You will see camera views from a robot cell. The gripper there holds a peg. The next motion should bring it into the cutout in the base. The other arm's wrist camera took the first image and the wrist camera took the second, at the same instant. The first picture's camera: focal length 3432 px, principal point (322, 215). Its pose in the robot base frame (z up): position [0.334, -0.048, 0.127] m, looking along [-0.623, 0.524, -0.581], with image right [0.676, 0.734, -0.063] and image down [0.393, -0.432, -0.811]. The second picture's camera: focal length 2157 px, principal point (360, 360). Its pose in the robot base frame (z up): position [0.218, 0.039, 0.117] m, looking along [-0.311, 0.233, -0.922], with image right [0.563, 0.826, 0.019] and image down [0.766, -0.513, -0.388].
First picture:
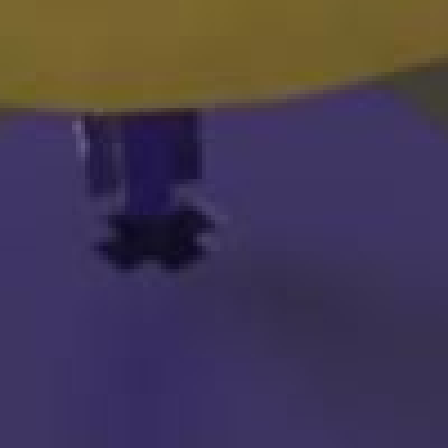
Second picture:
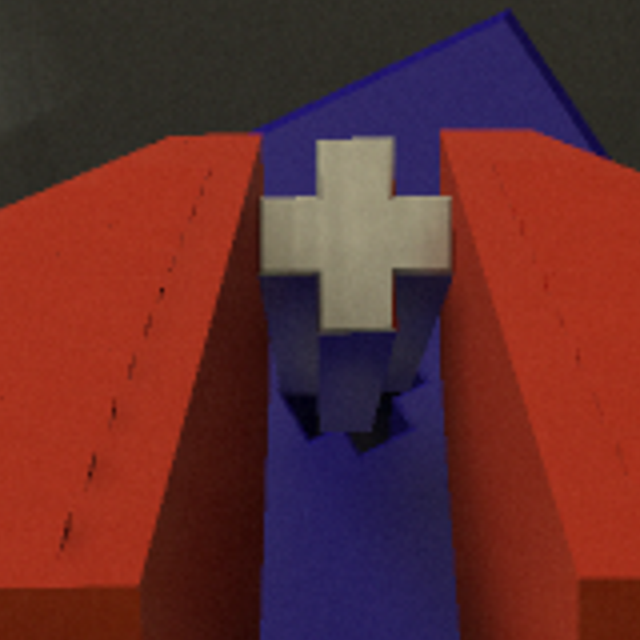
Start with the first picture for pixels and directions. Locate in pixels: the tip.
(142, 173)
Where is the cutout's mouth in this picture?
(158, 234)
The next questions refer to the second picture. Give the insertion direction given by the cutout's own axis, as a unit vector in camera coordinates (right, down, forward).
[-0.02, 0.39, 0.92]
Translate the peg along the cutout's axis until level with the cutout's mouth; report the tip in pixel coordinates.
(343, 405)
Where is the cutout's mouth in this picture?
(353, 386)
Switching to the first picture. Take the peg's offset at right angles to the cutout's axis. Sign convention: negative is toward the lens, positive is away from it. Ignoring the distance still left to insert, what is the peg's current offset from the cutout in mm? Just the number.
-1.3
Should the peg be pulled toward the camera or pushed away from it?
pushed
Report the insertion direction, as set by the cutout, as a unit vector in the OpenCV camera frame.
[0.06, 0.81, 0.58]
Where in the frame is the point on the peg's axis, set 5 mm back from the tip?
(138, 126)
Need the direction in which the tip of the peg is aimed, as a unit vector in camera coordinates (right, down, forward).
[0.02, 0.62, 0.78]
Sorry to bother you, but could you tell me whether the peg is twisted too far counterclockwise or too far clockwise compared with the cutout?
Clockwise
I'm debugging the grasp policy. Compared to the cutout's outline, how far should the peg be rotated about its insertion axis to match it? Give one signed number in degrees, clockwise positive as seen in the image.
-28°
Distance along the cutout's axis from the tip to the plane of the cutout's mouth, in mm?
6.3 mm
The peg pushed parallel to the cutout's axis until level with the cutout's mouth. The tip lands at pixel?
(151, 246)
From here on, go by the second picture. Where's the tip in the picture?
(344, 368)
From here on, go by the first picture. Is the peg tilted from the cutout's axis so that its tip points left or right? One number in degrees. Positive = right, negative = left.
-1
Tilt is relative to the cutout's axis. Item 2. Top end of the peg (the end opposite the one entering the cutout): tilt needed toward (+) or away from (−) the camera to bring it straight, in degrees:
-16°
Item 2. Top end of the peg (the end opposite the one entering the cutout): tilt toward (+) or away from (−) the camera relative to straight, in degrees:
16°
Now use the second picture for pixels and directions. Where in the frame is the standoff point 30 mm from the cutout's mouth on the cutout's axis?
(363, 170)
